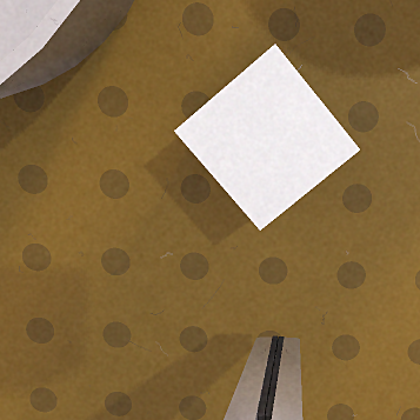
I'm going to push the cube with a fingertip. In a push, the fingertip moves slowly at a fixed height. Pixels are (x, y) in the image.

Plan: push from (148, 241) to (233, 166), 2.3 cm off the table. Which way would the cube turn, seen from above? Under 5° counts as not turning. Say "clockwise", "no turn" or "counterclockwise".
no turn
